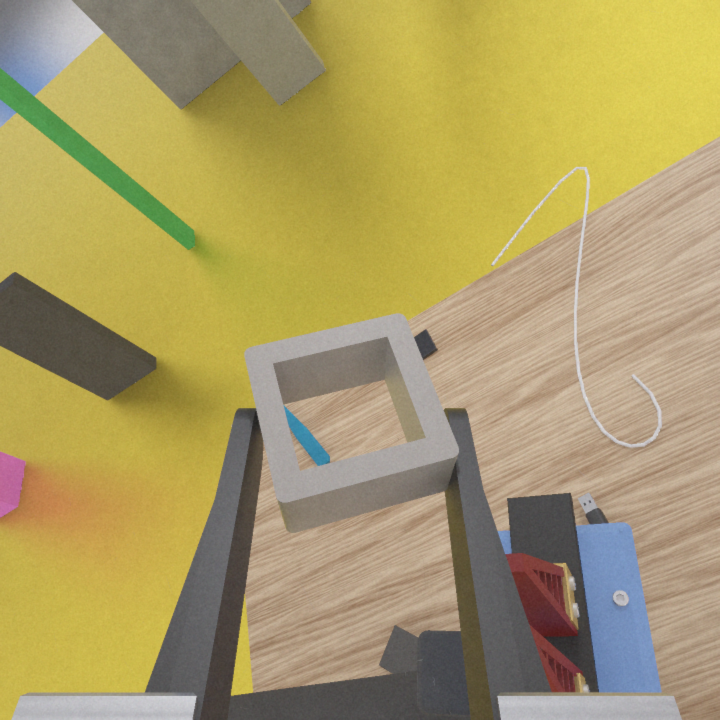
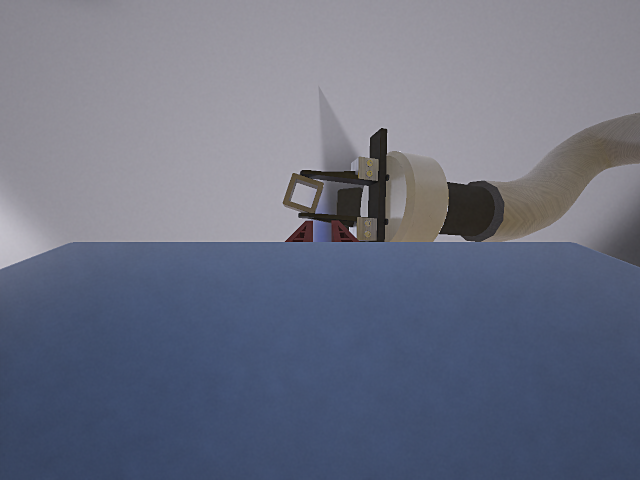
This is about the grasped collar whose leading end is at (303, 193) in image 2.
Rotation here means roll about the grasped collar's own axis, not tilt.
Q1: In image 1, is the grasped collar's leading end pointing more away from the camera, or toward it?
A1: Away
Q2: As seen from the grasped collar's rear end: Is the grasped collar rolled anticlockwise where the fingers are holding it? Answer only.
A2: Yes
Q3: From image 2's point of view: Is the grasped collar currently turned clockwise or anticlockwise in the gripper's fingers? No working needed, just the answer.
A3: Clockwise
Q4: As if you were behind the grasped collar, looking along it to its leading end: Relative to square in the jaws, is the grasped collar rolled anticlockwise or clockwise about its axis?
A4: Anticlockwise
